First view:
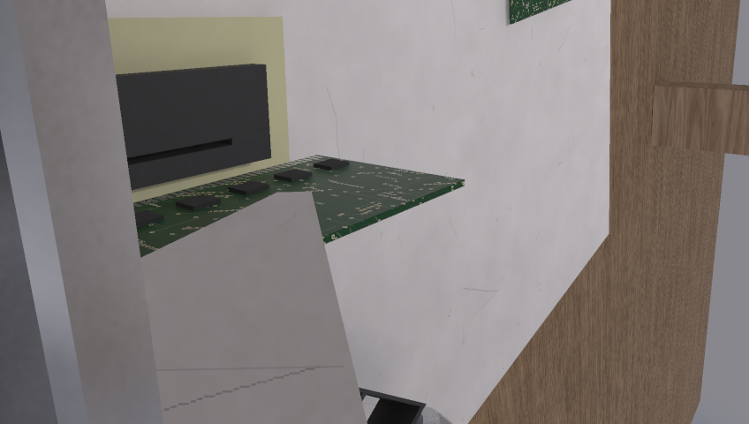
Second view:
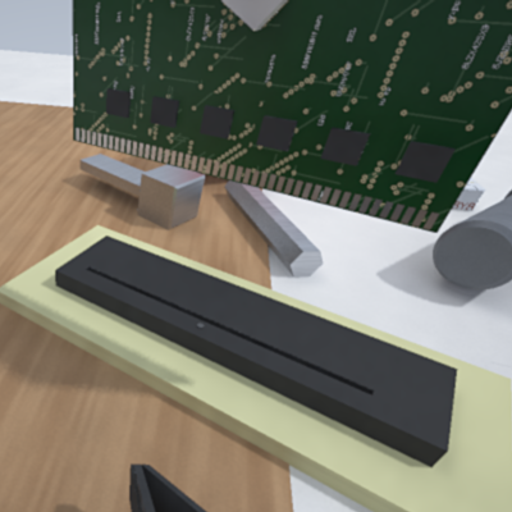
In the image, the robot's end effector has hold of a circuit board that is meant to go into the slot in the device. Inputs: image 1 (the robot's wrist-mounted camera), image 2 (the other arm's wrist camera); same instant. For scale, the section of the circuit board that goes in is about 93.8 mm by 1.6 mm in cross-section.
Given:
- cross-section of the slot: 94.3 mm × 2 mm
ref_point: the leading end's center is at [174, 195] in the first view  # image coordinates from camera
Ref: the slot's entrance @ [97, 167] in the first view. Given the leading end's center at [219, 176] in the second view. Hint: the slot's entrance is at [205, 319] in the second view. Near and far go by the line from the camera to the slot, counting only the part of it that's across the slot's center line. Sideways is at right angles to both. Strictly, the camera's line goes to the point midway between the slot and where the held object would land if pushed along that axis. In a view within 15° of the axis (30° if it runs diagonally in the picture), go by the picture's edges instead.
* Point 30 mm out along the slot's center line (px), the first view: [160, 183]
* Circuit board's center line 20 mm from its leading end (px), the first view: [231, 210]
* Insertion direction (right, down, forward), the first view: [-0.78, -0.18, 0.60]
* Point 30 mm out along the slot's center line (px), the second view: [227, 235]
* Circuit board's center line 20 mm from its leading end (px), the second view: [238, 91]
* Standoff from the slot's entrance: 44.6 mm
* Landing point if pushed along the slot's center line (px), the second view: [189, 311]
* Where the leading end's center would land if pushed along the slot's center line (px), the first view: [76, 168]
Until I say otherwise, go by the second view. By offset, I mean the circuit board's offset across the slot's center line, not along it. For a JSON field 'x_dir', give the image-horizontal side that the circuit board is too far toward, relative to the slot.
left
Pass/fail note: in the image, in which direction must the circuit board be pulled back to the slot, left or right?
Right
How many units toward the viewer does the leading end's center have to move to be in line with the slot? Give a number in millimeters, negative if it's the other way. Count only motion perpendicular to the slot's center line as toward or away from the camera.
2.5
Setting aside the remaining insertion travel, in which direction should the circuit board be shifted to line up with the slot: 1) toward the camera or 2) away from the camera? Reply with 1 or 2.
1
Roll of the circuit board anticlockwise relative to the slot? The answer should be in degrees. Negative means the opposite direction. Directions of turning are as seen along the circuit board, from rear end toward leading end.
1
